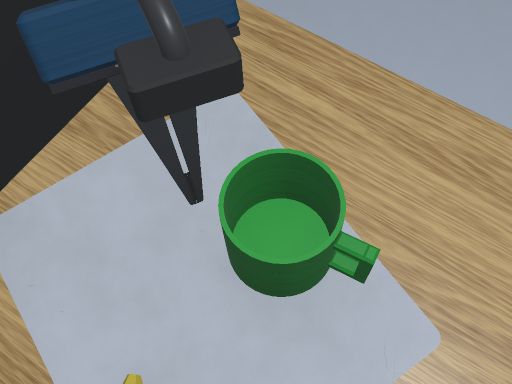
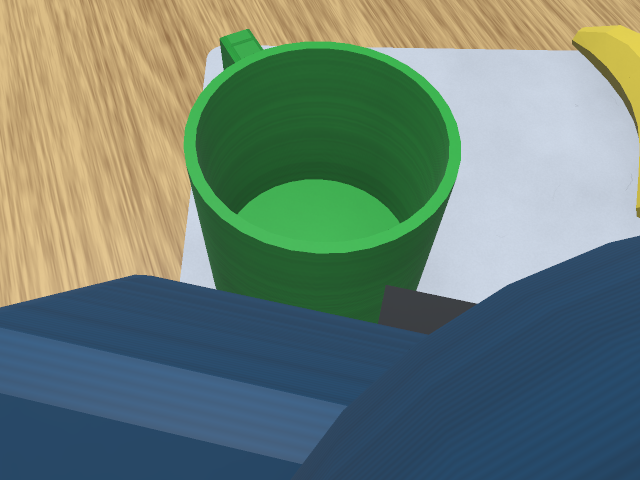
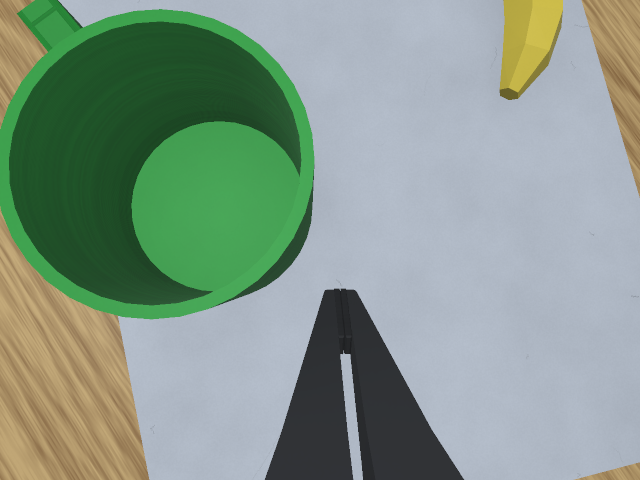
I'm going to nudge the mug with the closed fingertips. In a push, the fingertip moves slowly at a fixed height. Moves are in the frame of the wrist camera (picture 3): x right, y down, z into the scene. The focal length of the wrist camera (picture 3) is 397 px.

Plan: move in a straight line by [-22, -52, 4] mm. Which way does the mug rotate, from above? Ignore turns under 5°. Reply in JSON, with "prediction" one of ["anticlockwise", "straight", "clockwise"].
{"prediction": "anticlockwise"}
